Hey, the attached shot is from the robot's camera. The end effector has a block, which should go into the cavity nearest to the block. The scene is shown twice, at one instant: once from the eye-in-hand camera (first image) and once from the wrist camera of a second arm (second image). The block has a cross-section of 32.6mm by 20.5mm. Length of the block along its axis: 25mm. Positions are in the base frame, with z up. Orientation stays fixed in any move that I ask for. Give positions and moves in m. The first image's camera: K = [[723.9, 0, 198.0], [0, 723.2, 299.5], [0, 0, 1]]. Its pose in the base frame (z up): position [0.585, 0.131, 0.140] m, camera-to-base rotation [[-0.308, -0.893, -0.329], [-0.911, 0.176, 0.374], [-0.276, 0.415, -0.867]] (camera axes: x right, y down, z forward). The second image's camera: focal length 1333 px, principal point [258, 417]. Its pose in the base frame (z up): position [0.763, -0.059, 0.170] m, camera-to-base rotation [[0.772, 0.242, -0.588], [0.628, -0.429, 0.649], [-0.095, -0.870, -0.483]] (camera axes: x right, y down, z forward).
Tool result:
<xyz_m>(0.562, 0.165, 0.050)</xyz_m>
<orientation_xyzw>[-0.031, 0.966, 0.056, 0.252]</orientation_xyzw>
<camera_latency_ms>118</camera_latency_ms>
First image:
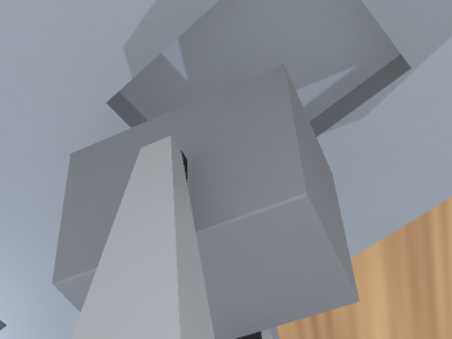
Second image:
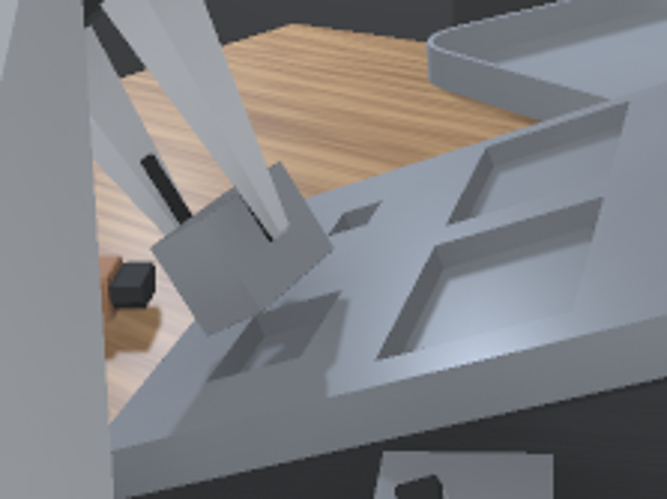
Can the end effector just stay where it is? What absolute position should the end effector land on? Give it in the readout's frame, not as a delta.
(0.562, 0.165, 0.050)

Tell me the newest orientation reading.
[-0.031, 0.966, 0.056, 0.252]

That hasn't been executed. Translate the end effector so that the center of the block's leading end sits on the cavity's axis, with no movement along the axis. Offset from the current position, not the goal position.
(0.006, -0.010, 0.001)
